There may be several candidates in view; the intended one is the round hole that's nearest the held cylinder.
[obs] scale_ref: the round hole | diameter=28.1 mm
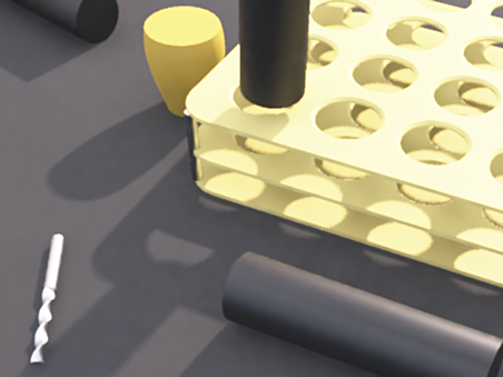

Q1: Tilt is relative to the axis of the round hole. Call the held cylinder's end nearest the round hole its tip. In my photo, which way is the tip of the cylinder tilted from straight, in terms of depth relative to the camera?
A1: Away from the camera

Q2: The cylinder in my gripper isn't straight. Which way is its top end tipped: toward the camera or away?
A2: Toward the camera.

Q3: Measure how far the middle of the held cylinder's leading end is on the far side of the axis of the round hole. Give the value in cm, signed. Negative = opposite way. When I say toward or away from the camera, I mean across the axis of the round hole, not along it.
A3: -0.8

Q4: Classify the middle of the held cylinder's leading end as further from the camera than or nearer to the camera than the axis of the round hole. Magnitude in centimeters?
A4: 0.8 cm nearer

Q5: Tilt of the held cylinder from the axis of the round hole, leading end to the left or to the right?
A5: Left

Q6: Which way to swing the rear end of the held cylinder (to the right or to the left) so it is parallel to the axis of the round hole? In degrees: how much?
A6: 2.9 degrees left

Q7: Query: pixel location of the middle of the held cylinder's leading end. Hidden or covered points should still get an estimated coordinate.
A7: (272, 87)

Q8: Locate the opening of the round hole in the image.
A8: (265, 93)

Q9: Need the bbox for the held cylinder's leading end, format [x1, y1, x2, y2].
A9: [239, 66, 305, 109]

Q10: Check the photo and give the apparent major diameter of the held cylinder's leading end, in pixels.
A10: 66

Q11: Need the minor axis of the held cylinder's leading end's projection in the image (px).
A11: 43

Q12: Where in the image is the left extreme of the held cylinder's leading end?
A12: (239, 86)

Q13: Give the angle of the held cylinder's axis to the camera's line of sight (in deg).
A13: 51.7

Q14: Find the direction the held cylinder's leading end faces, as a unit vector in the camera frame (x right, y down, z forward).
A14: [-0.10, 0.55, 0.83]

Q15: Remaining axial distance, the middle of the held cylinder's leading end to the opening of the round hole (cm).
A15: 0.8 cm

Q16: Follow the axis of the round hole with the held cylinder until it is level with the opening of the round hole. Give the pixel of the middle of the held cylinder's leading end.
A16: (273, 103)

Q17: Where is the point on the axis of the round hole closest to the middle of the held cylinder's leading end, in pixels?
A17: (264, 77)
